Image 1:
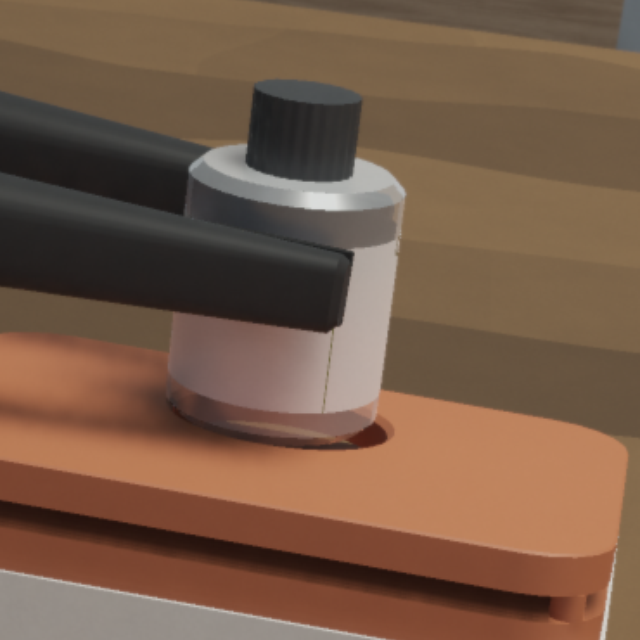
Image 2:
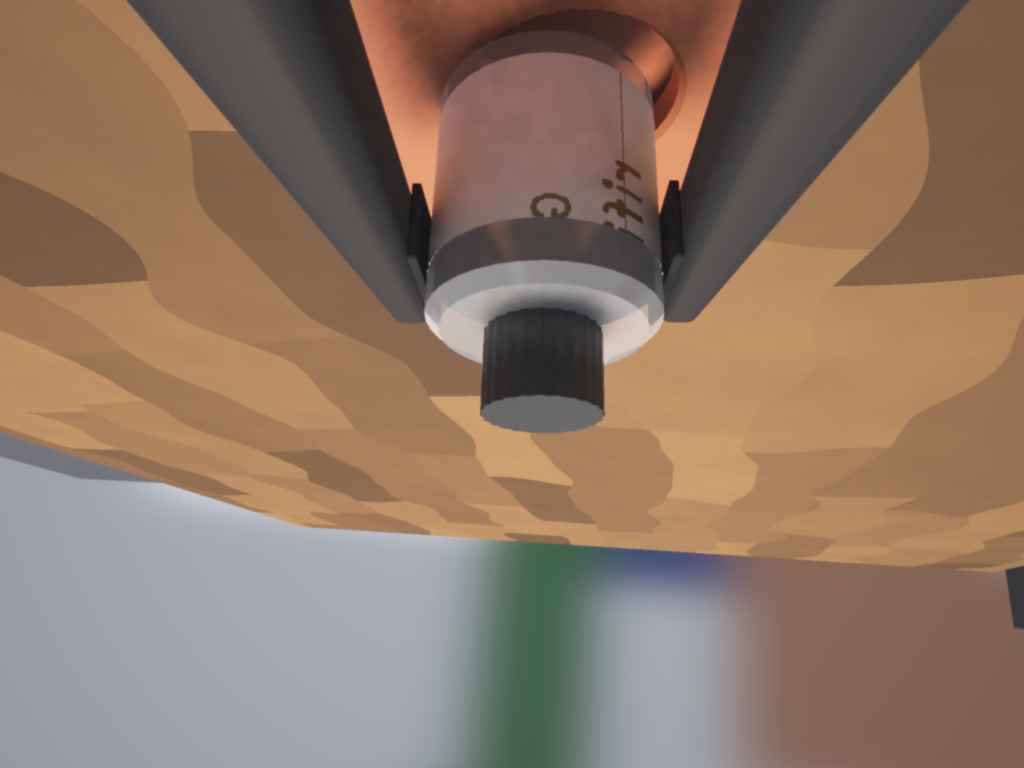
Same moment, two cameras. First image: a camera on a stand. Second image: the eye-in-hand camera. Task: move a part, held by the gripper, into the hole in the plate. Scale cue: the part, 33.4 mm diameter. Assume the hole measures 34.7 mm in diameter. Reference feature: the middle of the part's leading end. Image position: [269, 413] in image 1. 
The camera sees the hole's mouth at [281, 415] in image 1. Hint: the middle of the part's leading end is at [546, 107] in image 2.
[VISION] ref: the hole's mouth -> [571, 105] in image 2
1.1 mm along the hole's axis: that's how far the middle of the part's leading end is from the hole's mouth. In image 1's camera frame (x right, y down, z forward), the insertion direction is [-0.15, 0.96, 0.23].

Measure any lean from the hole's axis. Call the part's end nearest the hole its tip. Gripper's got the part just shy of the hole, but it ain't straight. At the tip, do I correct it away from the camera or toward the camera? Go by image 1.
Toward
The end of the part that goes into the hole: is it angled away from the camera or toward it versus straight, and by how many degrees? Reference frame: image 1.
Away from the camera, 4°
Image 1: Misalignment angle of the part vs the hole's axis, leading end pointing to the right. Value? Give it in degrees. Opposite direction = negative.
+1
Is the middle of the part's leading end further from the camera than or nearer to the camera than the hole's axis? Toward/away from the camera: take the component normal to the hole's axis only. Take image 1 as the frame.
Nearer
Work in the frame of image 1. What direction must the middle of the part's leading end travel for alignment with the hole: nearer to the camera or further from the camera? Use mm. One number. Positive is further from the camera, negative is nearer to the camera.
+3.9
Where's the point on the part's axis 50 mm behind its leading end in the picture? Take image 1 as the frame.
[306, 104]
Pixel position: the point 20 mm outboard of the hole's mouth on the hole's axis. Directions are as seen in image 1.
[298, 294]
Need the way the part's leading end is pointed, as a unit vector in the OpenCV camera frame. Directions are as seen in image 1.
[-0.13, 0.95, 0.29]
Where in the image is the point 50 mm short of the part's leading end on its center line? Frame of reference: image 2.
[542, 402]
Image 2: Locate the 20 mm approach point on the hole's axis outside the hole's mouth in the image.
[580, 210]
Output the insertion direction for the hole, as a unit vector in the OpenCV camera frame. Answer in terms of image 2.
[-0.04, -0.94, 0.34]
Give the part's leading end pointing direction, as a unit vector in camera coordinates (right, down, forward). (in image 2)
[0.03, -0.94, 0.35]
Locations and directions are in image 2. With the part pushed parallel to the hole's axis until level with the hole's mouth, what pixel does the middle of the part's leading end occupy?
[545, 101]
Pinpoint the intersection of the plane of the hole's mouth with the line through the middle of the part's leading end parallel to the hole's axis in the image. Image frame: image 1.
[268, 420]
